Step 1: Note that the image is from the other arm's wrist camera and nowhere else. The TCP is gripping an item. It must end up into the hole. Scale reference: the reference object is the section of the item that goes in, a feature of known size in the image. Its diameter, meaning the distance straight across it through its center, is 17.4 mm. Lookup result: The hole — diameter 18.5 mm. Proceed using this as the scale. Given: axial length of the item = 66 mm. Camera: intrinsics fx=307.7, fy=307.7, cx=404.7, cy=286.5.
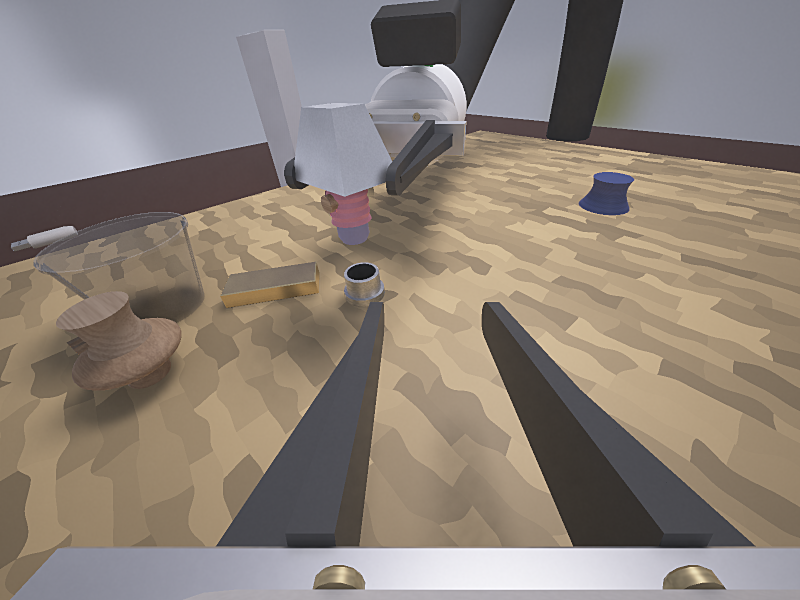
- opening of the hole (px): [361, 271]
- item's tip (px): [354, 239]
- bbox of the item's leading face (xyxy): [342, 233, 367, 244]
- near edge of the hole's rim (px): [362, 279]
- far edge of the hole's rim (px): [360, 264]
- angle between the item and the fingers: 86.9 deg
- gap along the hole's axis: 26 mm
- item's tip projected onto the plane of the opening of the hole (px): [361, 276]
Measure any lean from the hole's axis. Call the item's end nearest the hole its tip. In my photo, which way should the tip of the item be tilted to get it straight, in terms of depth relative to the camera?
Away from the camera
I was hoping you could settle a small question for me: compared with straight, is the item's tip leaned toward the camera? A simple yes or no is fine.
Yes
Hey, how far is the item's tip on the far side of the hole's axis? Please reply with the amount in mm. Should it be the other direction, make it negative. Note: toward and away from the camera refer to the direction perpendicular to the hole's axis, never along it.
-5
